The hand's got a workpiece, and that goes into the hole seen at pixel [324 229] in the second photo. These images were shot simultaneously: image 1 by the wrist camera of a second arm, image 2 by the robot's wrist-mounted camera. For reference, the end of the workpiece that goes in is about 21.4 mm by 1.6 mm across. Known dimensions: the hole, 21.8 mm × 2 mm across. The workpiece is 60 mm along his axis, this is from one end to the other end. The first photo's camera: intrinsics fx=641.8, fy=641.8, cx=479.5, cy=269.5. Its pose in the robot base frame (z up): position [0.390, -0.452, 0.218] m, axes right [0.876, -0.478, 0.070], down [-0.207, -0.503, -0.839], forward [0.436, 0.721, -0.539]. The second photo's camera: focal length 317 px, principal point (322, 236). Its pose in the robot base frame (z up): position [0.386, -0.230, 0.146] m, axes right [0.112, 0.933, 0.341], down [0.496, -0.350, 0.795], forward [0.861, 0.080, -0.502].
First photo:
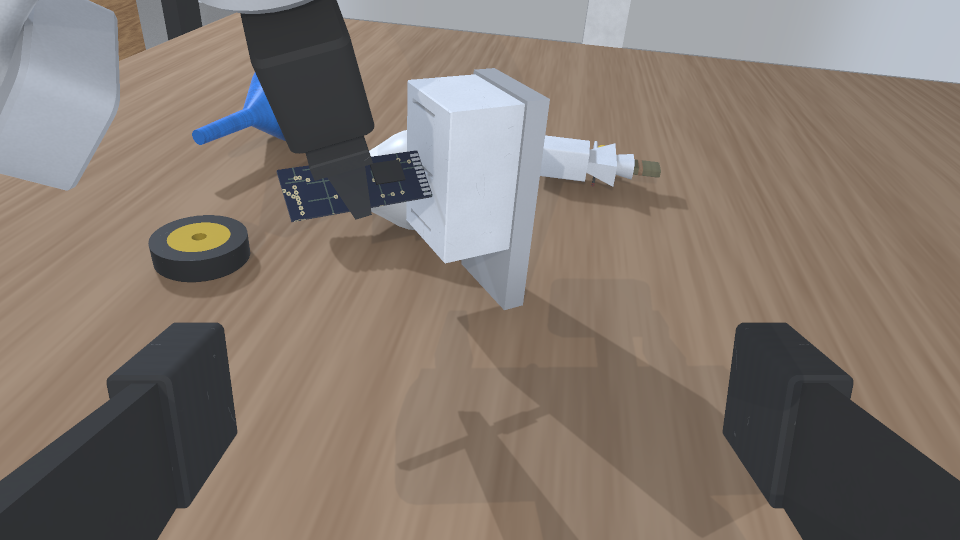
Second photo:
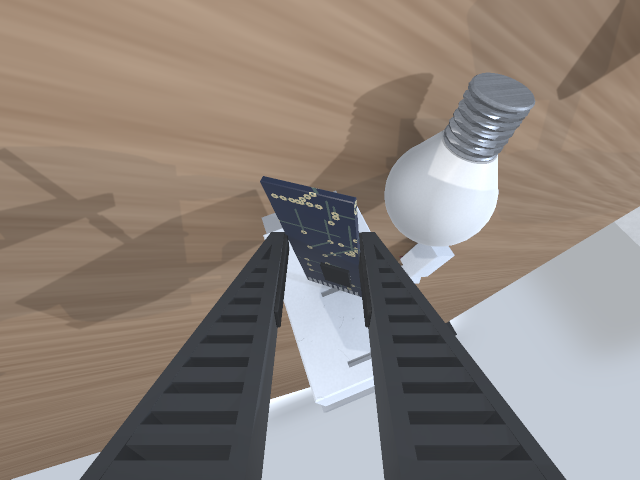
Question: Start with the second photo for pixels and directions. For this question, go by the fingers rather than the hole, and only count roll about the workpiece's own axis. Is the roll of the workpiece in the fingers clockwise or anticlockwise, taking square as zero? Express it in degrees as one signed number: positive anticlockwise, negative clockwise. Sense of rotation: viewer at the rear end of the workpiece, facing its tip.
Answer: -21.2
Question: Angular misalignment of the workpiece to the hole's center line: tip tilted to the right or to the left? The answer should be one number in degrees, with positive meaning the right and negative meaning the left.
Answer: +1.5
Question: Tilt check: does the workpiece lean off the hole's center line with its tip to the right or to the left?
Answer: right
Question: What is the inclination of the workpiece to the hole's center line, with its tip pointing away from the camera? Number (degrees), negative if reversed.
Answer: +0.8
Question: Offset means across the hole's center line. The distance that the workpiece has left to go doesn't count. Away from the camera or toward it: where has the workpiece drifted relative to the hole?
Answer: Toward it
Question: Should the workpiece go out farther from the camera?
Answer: Yes
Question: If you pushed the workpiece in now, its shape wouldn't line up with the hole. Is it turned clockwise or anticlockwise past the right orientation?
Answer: It's turned clockwise past it.
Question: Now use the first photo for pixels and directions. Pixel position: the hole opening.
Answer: (420, 220)
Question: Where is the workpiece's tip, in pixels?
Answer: (424, 173)
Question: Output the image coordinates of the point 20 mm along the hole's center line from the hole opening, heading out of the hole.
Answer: (378, 228)
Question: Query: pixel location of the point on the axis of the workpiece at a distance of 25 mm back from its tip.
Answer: (369, 182)
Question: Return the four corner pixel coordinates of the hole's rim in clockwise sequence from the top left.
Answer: (411, 207), (430, 229), (430, 233), (411, 211)
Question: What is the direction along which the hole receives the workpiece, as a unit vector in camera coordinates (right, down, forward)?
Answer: [0.88, -0.21, 0.44]
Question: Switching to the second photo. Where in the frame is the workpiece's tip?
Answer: (335, 286)
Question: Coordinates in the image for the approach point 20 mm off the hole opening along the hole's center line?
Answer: (318, 201)
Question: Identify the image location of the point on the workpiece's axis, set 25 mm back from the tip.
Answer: (326, 258)
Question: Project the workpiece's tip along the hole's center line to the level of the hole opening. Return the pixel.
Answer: (335, 287)
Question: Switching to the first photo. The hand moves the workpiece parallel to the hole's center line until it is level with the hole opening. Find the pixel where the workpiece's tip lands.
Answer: (426, 173)
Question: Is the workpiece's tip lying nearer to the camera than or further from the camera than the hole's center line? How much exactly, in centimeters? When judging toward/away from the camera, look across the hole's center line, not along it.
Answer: nearer, 1.67 cm
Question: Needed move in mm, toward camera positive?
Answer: -16.7 mm
